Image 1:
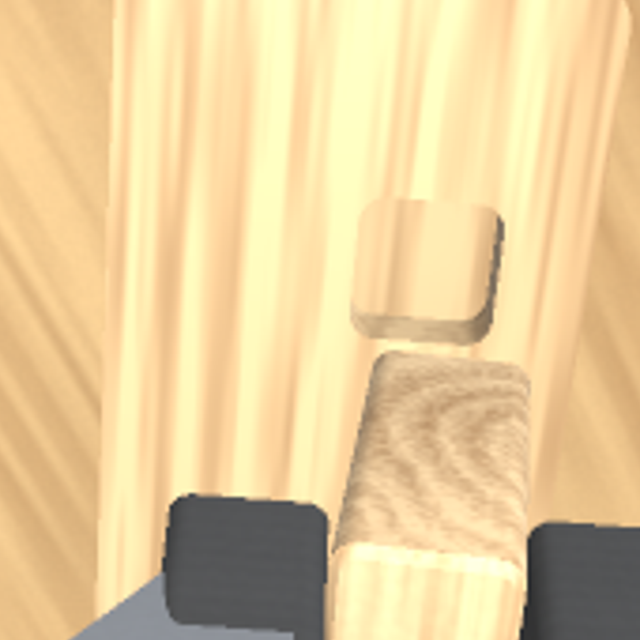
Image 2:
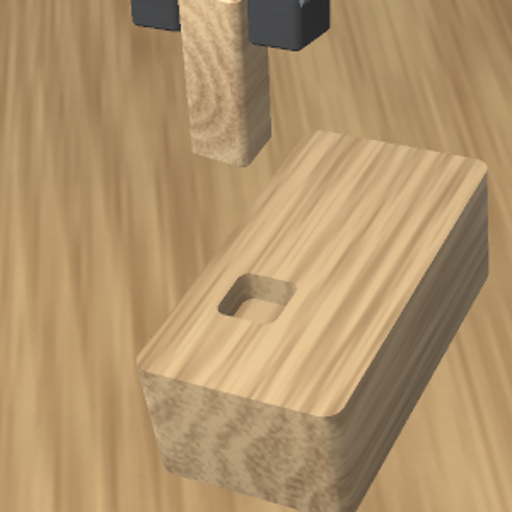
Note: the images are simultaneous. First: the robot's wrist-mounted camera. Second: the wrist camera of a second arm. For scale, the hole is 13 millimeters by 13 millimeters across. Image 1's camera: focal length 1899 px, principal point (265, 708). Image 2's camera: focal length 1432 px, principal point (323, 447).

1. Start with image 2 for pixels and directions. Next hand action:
Tilt the held item's rear end 5° left and 3° away from the camera, pivoting on its tip. Then push it straight in.
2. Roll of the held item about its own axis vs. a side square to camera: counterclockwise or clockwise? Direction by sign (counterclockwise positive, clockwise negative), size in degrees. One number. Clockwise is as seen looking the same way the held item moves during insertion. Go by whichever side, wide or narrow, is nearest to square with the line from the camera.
-29
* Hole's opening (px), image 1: (426, 273)
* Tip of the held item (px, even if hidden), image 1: (444, 427)
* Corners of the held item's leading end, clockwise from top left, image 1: (383, 355), (522, 370), (503, 498), (369, 482)
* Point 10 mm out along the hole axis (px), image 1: (431, 310)
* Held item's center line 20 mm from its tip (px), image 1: (430, 545)
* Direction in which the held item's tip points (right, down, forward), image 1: [0.13, -0.50, 0.86]
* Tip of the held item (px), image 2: (232, 145)
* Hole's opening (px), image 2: (257, 298)
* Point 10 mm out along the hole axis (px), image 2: (250, 258)
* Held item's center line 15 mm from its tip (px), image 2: (227, 73)
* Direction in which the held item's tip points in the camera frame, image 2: [0.01, 0.66, 0.76]
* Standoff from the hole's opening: 36.1 mm
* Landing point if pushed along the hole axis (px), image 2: (258, 298)
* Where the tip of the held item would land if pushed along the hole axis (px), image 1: (422, 271)
